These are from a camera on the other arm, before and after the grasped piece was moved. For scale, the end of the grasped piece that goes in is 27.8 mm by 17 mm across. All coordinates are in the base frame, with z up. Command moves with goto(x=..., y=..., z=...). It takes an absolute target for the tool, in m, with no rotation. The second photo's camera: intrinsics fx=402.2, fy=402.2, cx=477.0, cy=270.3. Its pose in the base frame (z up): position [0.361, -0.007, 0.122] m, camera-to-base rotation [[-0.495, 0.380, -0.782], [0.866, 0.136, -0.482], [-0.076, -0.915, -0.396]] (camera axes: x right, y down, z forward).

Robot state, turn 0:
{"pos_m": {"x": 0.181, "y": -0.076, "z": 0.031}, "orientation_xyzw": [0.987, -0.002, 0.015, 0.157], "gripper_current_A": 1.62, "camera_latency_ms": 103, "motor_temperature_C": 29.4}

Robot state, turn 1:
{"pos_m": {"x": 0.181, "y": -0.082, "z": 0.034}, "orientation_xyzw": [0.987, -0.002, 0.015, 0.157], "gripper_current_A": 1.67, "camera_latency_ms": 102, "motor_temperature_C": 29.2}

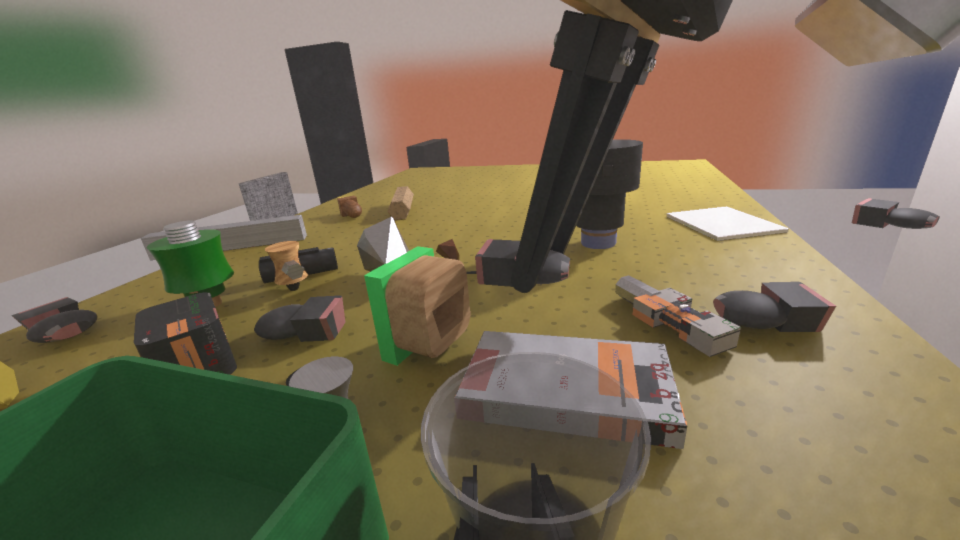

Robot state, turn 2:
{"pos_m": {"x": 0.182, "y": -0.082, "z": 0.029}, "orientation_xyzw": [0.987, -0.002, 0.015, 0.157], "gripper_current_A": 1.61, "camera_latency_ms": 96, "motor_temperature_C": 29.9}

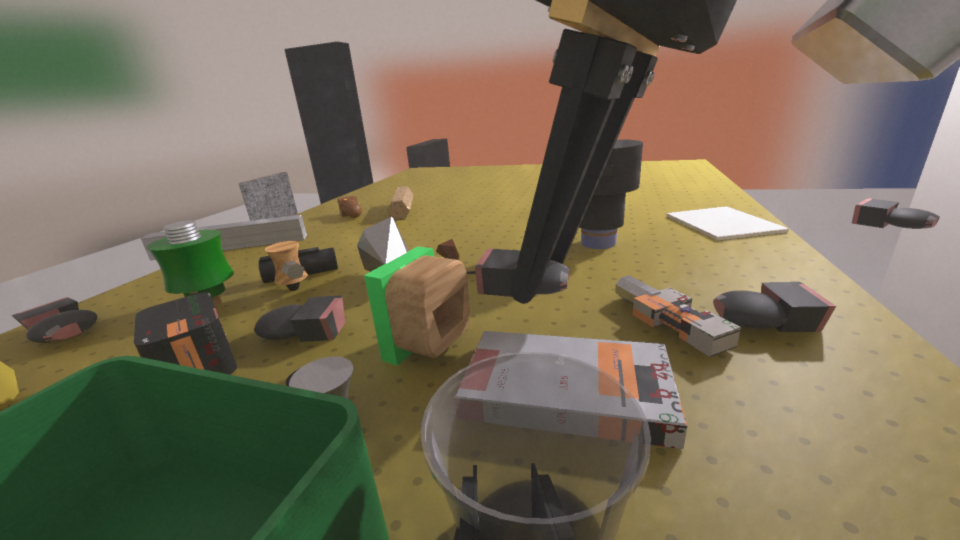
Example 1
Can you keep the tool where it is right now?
goto(x=0.182, y=-0.082, z=0.029)
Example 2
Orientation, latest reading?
[0.987, -0.002, 0.015, 0.157]
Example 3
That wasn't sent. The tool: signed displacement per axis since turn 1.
{"x": 0.001, "y": 0.000, "z": -0.005}
